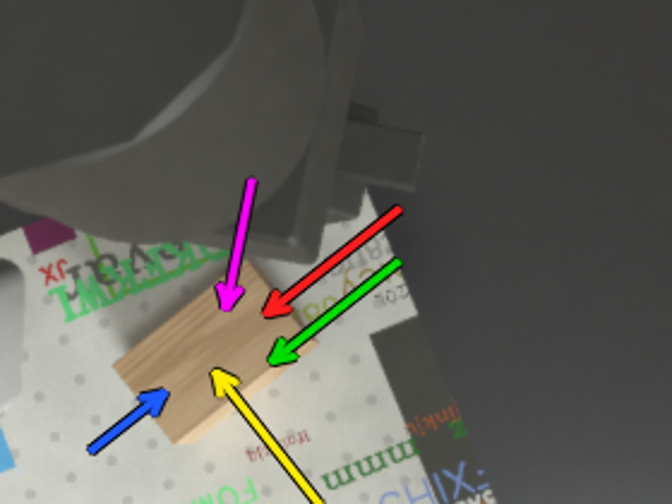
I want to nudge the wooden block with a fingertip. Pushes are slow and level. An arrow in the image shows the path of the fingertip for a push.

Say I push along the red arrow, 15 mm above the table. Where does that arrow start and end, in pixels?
From (398, 209) to (267, 313)

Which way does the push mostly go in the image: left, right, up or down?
left

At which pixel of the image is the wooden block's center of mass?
(219, 354)

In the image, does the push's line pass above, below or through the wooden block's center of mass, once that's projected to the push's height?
Through it

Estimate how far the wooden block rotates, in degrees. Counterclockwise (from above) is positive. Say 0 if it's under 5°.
0
